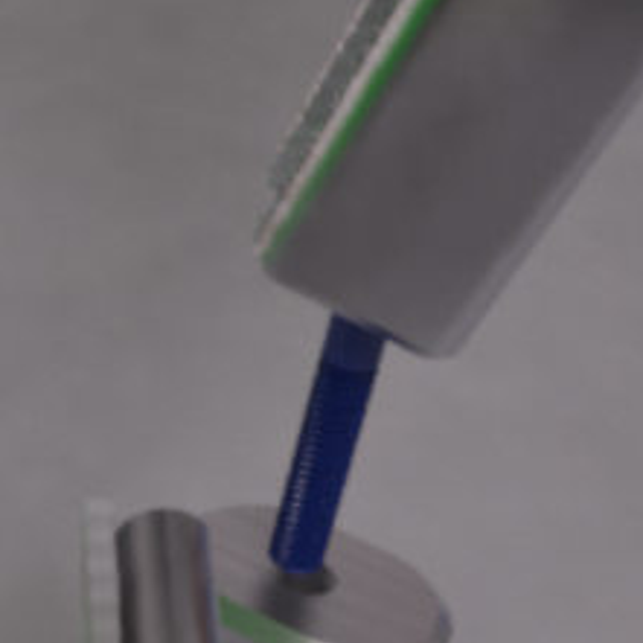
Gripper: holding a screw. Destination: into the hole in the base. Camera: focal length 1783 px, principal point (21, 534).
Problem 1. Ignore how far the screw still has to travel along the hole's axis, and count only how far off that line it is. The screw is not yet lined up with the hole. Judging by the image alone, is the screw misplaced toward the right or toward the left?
Toward the left
